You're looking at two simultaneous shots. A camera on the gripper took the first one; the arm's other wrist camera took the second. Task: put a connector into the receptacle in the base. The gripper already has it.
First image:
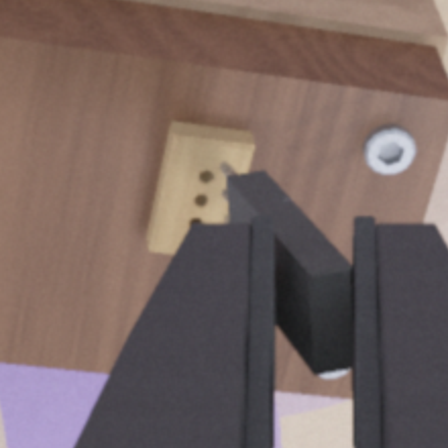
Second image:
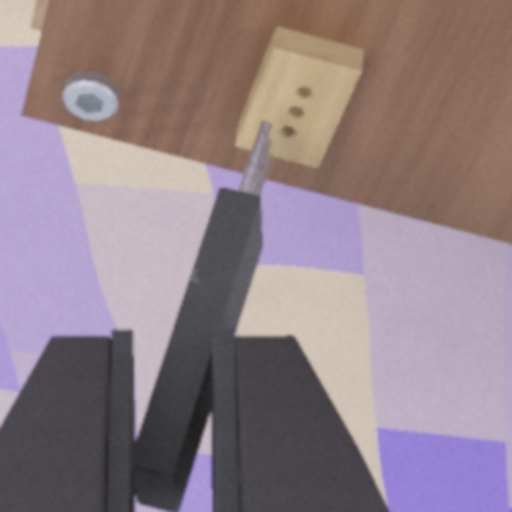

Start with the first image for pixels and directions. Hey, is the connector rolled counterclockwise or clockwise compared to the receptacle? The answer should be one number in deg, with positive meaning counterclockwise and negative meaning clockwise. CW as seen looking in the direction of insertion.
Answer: 14
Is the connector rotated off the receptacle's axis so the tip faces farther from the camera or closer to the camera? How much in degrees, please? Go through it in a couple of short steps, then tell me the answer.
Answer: Tip at [226, 193]
30 mm back along its center line: [323, 309]
If it were straight, that would be at [266, 387]
The difference has a component of 58.2 px closer to the camera
At about 10.33 px/mm, that's 58.2 / 10.33 = 5.6 mm
Its rear end leans asin(5.6 / 30) = 11° that way, so its tip points farther from the camera
So: farther, 11°
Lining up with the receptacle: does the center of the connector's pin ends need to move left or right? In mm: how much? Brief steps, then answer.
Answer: Tip at [226, 193], receptacle at [201, 201]
Gap along the axis ≈ 1.7 mm
Pushed straight in, it lands at [224, 183]
Its miss has a component of 26.3 px right
Scale that way ≈ 10.9 px/mm
Offset = 26.3 / 10.9 = 2.4 mm
So: left, 2.4 mm
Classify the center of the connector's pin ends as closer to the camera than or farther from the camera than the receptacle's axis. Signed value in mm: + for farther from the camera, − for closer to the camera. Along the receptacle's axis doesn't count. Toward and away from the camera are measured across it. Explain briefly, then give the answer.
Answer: The first image: tip at [226, 193], receptacle at [201, 201]
The second image: tip at [266, 139], receptacle at [296, 113]
Let g be the gap along the axis, d the offset away from the first image's camera, and s the offset to the right in the first image
s ≈ 2.4 mm
In the first image it looks -0.3 mm out along the axis: 0.52 g + 0.85 d - 0.01 s = -0.3
In the second image it looks 2.5 mm out along the axis: 0.73 g - 0.67 d + 0.13 s = 2.5
Solving: g = 1.7 mm, d = -1.4 mm
So: -1.4
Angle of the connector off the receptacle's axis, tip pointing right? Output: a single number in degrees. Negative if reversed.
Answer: -11
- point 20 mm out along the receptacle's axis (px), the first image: [224, 323]
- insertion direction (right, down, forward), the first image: [-0.14, -0.57, 0.81]
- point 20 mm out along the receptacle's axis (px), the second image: [268, 300]
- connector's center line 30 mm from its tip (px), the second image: [163, 459]
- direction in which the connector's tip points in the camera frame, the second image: [0.29, -0.89, 0.34]
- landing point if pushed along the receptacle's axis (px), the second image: [269, 124]
